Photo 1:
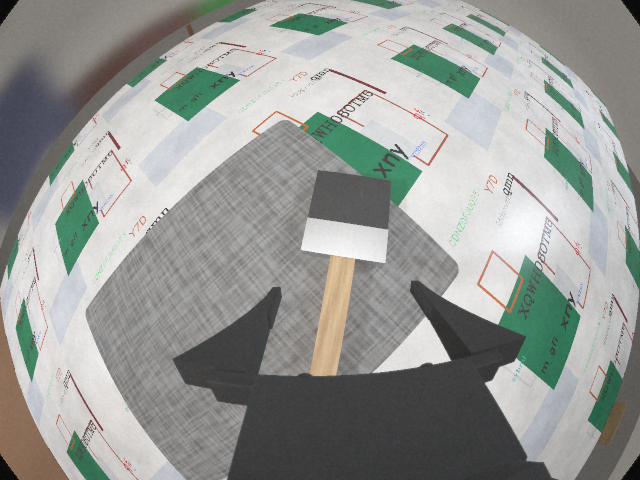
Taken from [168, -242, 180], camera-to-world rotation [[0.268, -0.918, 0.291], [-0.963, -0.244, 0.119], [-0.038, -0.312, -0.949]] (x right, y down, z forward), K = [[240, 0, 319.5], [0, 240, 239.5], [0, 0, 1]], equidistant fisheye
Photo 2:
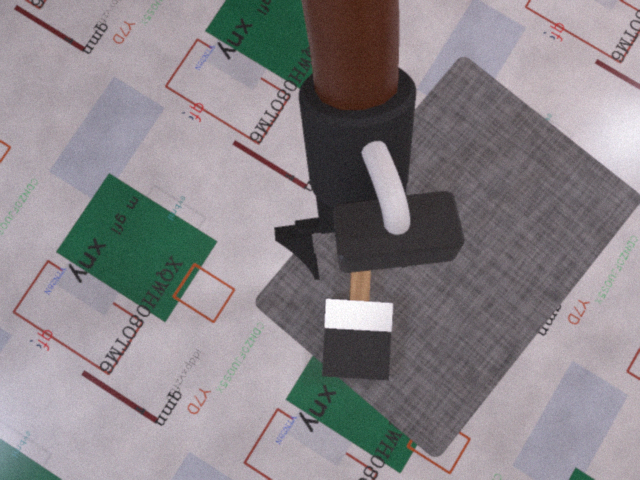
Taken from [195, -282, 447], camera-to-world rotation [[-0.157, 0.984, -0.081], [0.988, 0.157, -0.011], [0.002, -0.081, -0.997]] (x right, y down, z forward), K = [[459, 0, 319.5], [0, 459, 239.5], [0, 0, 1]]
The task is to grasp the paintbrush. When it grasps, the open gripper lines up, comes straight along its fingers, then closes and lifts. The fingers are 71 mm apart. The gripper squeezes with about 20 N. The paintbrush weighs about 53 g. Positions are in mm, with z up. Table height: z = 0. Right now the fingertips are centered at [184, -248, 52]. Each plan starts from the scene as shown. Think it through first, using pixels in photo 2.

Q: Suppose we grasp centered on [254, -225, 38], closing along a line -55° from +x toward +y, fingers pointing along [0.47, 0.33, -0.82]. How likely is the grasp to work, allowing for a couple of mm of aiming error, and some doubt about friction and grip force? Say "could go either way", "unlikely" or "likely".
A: Open fingertips: [336, 373] and [408, 336]
Their height above the table: 38 mm
Way in: clear.
Between the pads: nothing. They close 30 mm short of it.
Answer: unlikely

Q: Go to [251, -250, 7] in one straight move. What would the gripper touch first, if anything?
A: Path of the gripper's tip: [360, 270] to [343, 341]
Height above the table: 52 mm to 7 mm
After 67 mm, a finger hits the paintbrush at [383, 322].
Answer: The paintbrush

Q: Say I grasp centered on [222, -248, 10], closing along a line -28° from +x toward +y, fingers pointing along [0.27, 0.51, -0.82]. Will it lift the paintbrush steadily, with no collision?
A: Open fingertips: [326, 342] and [371, 281]
Their height above the table: 10 mm
Way in: a finger hits the paintbrush at [367, 277].
Answer: No.
